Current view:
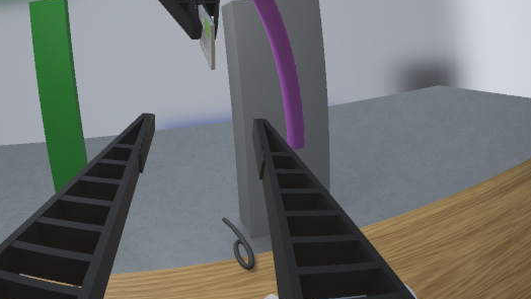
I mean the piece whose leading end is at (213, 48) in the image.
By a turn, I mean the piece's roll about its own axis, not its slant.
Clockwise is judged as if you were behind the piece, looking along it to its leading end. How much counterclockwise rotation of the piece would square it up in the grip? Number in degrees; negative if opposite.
+7
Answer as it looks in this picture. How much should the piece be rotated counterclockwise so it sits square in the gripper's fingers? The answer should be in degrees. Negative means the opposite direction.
-7
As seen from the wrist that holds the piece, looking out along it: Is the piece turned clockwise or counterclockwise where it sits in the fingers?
Clockwise
